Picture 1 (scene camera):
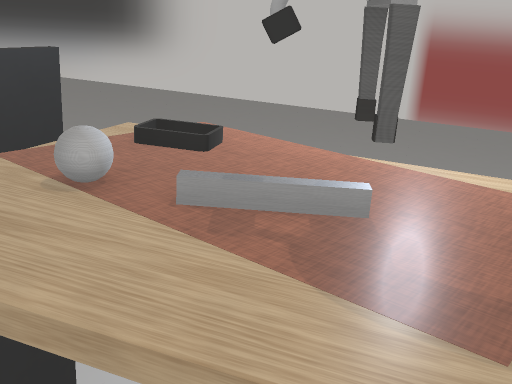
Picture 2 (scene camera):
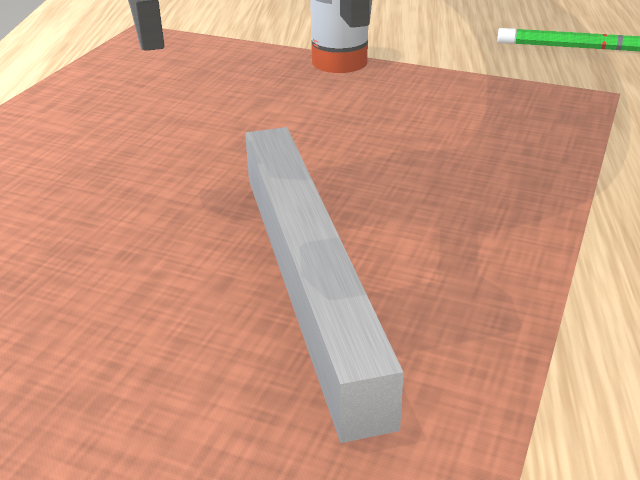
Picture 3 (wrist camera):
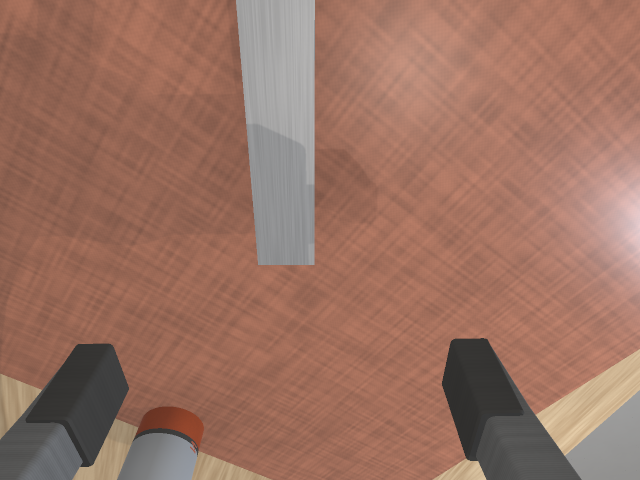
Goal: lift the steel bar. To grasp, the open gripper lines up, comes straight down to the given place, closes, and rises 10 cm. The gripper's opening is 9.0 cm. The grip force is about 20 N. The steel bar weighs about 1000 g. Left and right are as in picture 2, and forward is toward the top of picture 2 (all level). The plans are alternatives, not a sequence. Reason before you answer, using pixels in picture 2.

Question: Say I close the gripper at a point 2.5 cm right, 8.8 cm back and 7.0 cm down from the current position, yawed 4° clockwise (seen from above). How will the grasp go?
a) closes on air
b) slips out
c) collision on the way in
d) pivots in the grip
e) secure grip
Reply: Open fingertips: [206, 267] and [404, 241]
Their height above the table: 1.6 cm
Way in: clear.
The fingers overlap it by 1.4 cm from their tips.
Width at the pads: 2.2 cm
Once gripped, the pads press on it head-on.
Weight: about 1000 g
Center of mass: [308, 254], 0.1 cm horizontally from the middle of where it's gripped
The pads can hold that.
Answer: e

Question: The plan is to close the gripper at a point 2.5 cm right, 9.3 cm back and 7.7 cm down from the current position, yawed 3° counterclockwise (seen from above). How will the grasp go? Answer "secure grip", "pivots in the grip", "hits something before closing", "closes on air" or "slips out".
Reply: Open fingertips: [209, 293] and [402, 253]
Their height above the table: 0.9 cm
Way in: clear.
The fingers overlap it by 2.1 cm from their tips.
Width at the pads: 2.3 cm
Once gripped, the pads press on it head-on.
Weight: about 1000 g
Center of mass: [308, 254], 0.5 cm horizontally from the middle of where it's gripped
The pads can hold that.
Answer: secure grip
